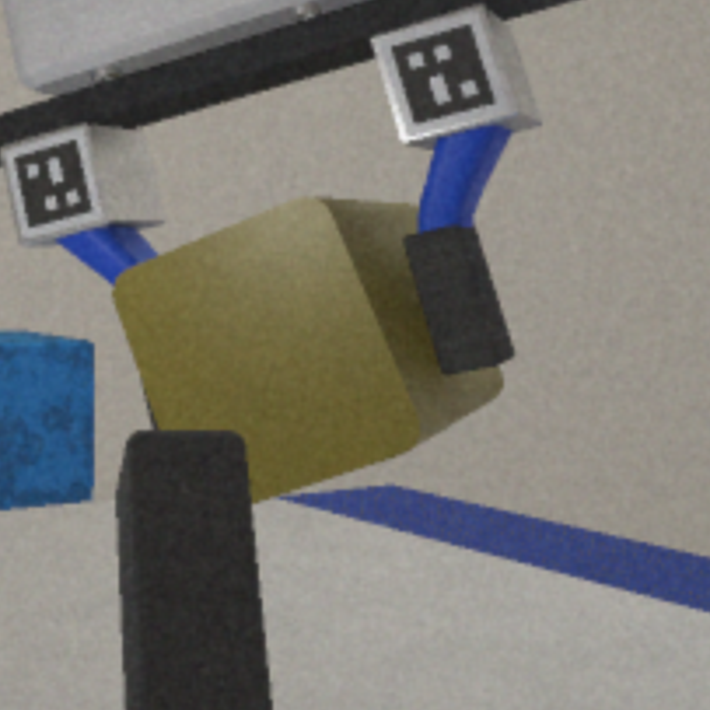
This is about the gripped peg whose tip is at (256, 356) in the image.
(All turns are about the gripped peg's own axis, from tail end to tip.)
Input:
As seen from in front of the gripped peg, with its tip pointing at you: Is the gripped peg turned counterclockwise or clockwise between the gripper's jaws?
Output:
Counterclockwise

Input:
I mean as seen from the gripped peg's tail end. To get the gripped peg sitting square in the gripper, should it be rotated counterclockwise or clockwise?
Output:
Counterclockwise

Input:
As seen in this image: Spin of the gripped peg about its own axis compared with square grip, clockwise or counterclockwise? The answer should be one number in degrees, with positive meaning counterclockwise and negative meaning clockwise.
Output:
8

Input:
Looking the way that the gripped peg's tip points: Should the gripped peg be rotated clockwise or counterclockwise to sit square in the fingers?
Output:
Counterclockwise
